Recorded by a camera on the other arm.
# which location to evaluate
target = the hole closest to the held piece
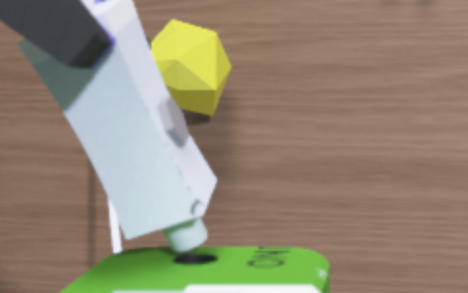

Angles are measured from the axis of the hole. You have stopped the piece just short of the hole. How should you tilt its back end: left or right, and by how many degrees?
Right, 20°

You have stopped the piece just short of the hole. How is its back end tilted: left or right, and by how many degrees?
Left, 20°

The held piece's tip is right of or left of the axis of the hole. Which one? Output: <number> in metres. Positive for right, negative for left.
0.000

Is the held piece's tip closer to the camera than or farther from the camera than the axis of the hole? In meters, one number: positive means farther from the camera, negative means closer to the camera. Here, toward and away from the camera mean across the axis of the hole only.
0.002

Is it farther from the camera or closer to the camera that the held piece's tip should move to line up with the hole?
Closer

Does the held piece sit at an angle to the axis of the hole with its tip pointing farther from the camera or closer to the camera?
Farther

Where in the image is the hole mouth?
(195, 259)

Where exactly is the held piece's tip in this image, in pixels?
(190, 242)

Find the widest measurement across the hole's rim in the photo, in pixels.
45 px

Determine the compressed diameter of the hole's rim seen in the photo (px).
11 px

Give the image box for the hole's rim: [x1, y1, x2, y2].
[172, 254, 218, 265]

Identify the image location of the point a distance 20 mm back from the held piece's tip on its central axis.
(116, 97)

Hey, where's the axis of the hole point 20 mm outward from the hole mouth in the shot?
(180, 100)

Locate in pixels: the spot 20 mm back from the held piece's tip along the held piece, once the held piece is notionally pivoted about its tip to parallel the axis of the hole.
(175, 83)

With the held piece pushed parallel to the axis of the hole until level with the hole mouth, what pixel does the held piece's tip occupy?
(191, 255)
